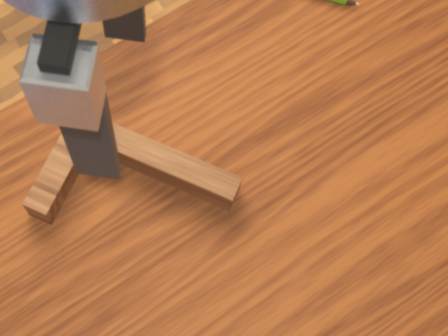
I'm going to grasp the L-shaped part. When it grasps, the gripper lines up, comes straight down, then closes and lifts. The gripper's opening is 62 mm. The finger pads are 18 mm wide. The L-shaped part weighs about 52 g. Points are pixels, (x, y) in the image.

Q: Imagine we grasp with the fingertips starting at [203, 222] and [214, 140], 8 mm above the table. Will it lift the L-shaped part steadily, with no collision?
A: Yes
